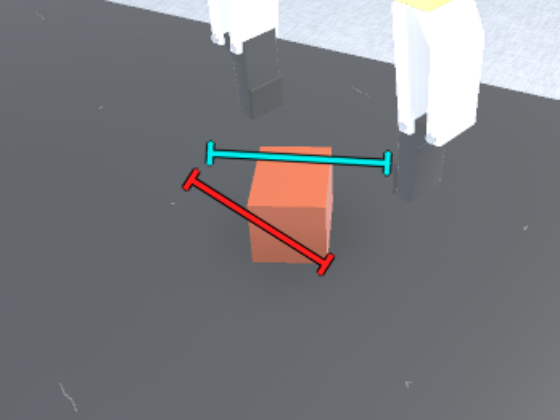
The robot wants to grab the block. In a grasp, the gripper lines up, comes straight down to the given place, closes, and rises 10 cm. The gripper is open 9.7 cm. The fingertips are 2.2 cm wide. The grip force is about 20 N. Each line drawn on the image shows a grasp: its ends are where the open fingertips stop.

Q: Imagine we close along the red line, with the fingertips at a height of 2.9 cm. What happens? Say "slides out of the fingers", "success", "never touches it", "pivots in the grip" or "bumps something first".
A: slides out of the fingers
